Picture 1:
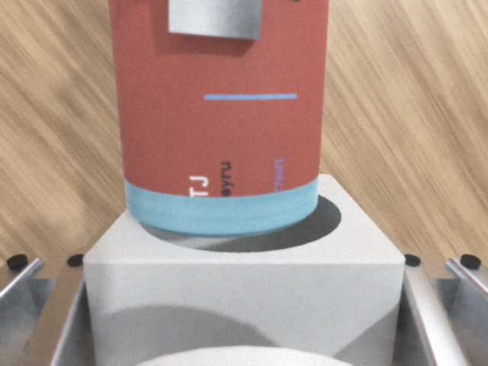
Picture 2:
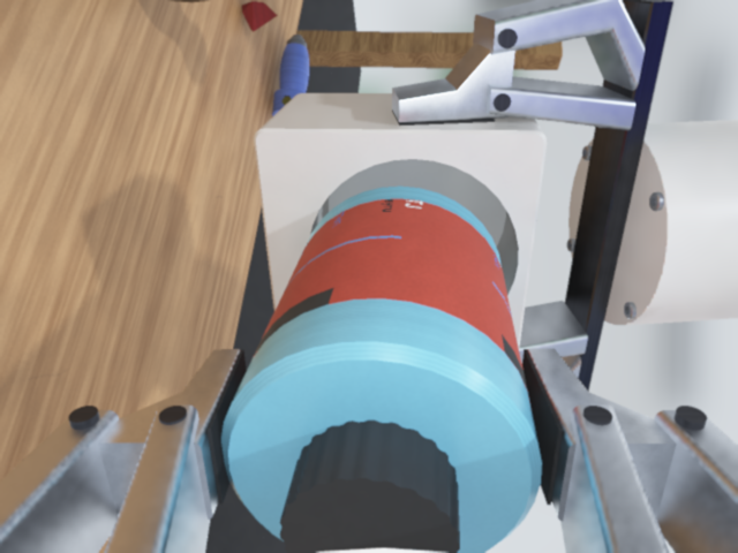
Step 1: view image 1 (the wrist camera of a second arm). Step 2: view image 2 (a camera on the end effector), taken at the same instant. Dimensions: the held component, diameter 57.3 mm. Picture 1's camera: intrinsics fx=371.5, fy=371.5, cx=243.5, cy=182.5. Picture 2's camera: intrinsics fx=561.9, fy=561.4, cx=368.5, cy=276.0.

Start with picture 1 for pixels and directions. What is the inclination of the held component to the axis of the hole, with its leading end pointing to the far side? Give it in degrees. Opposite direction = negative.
0
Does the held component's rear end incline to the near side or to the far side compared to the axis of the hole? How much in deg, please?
0°
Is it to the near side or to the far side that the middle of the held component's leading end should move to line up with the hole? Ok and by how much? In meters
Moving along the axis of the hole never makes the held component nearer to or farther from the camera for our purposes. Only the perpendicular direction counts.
0.0032 m to the near side
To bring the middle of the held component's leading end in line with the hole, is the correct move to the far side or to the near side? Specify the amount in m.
0.0032 m to the near side
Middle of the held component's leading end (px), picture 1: [223, 202]
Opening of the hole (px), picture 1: [240, 208]
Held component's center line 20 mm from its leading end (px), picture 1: [222, 138]
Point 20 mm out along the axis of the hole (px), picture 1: [240, 142]
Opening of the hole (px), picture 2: [411, 260]
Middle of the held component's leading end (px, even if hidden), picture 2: [400, 277]
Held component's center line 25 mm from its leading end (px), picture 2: [394, 326]
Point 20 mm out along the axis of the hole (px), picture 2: [408, 296]
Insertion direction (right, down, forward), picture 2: [0.11, -0.48, 0.87]
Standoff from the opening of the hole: 0.0007 m
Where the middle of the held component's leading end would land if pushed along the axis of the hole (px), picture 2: [400, 276]
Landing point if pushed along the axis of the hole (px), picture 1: [223, 204]
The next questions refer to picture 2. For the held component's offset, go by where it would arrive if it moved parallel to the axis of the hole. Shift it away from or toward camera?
Toward
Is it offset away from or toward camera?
Away
